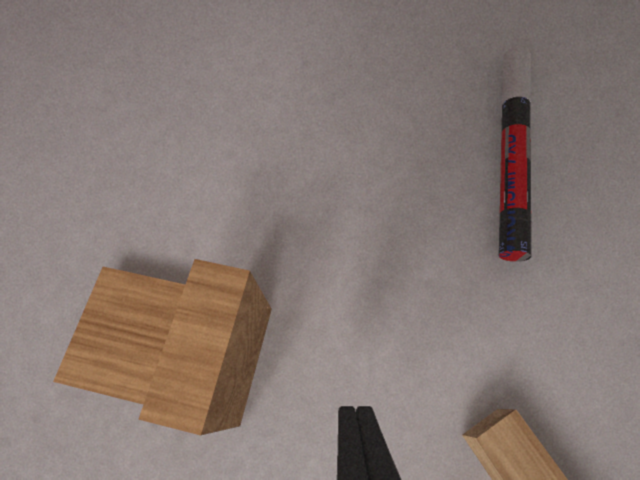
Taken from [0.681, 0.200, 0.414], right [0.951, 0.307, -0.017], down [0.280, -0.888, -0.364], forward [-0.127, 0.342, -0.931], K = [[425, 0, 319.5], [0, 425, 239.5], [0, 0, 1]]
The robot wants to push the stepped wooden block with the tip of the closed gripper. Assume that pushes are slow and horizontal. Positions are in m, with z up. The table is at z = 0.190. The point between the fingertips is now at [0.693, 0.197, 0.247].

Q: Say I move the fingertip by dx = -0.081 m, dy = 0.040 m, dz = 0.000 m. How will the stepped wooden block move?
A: It slides, and turns counterclockwise by about 30° (seen from above).
